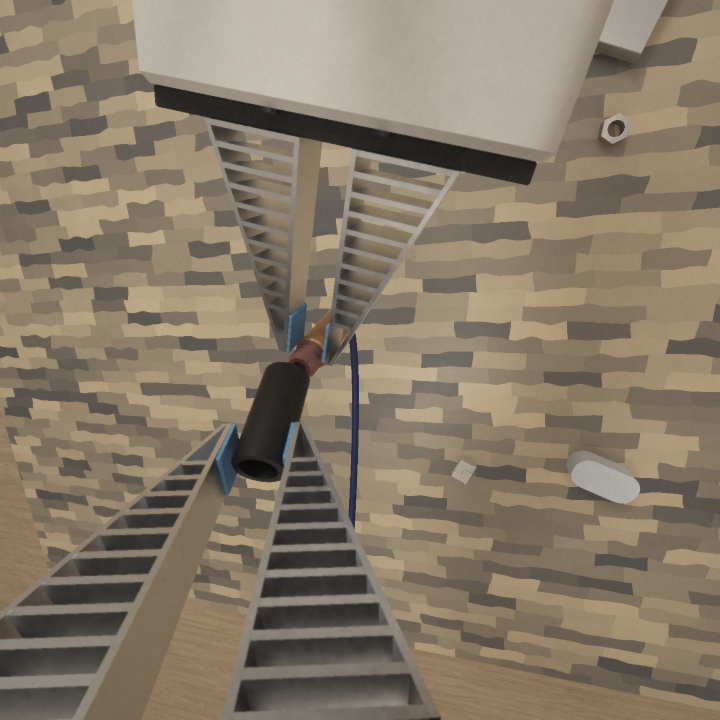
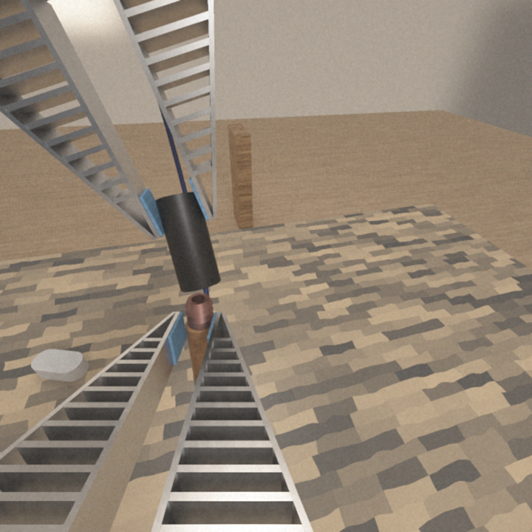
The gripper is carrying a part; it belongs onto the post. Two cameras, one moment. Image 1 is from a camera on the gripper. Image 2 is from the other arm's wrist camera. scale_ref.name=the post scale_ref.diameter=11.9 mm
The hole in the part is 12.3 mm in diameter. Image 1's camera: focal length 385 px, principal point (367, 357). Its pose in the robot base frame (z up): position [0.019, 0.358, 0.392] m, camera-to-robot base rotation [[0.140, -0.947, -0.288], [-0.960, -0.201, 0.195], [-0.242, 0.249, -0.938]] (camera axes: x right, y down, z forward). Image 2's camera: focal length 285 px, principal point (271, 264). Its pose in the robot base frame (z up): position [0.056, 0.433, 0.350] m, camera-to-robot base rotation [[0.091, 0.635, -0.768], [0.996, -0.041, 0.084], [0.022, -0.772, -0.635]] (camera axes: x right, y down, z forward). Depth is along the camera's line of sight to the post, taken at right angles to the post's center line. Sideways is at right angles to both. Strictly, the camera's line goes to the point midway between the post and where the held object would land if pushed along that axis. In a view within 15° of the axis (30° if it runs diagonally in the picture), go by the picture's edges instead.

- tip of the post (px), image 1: (298, 368)
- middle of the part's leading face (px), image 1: (287, 376)
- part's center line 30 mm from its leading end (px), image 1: (265, 448)
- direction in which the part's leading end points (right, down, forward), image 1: [0.09, -0.73, 0.68]
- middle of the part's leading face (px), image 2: (201, 285)
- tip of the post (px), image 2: (198, 298)
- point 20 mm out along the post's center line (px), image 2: (192, 256)
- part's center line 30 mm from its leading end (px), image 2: (182, 215)
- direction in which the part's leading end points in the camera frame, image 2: [0.21, 0.96, 0.17]
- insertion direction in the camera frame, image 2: [0.00, 0.90, 0.44]
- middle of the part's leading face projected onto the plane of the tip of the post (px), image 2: (202, 297)
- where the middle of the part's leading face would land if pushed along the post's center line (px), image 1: (294, 368)
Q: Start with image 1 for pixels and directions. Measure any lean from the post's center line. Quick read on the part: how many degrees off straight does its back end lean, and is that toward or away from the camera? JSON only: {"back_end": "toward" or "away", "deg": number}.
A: {"back_end": "away", "deg": 8}
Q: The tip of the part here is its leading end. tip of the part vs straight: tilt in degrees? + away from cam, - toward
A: -8°
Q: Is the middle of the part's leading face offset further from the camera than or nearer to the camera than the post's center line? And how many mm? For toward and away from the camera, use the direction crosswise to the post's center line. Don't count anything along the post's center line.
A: further, 1.5 mm
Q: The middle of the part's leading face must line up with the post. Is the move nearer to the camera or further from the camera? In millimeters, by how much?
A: nearer, 1.5 mm
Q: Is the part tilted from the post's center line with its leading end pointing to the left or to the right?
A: left
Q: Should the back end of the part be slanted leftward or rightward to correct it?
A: It should be slanted leftward.
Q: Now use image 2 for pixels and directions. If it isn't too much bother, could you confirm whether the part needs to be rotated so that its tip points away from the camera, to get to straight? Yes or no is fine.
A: Yes
